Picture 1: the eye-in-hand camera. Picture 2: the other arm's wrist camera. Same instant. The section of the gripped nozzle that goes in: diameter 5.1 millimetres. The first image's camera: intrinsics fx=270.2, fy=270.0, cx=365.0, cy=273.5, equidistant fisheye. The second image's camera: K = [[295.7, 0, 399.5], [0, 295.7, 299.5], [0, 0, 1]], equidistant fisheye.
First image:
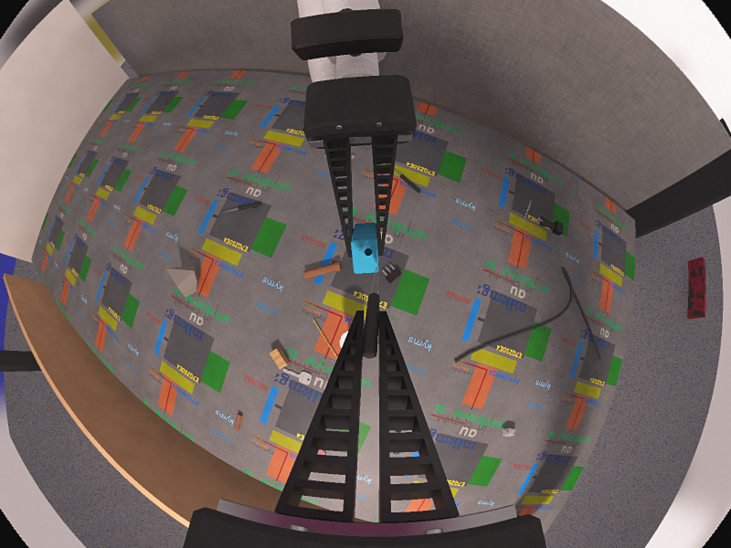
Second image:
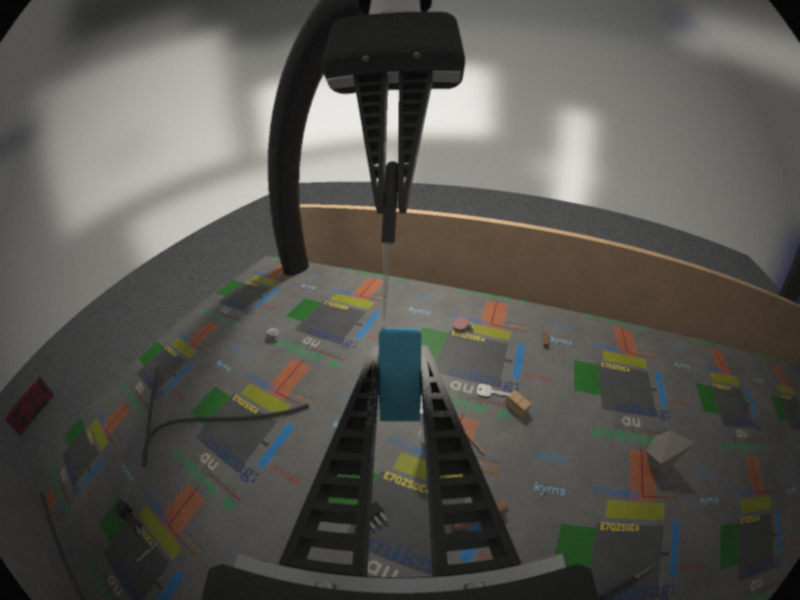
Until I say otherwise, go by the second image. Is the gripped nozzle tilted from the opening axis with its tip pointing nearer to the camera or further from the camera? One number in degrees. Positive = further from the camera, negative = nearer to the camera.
-1.3

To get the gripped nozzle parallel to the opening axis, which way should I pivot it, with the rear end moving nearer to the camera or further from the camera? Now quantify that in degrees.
Nearer, 1.3°

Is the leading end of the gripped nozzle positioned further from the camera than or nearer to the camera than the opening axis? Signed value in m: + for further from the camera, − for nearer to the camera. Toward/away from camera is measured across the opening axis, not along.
0.0102

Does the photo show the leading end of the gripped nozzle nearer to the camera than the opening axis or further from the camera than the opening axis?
Further

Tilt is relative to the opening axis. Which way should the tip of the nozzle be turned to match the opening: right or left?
Right

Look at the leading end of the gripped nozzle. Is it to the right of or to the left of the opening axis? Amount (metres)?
Left, 0.0053 m

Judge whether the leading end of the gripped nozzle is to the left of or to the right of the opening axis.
Left
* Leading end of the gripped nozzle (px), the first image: (376, 266)
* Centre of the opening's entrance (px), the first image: (368, 252)
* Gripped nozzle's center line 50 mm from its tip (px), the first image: (373, 306)
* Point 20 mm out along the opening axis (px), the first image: (367, 263)
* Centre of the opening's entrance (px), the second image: (394, 329)
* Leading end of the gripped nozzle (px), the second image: (383, 319)
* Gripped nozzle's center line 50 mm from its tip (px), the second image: (388, 225)
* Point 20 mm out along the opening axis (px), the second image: (394, 287)
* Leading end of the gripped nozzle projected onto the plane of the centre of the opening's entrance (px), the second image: (383, 328)
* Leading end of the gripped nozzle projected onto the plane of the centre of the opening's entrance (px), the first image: (376, 263)

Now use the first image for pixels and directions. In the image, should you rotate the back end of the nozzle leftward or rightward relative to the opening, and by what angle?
Rightward, 2.6°

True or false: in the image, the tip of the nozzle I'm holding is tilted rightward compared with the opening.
True
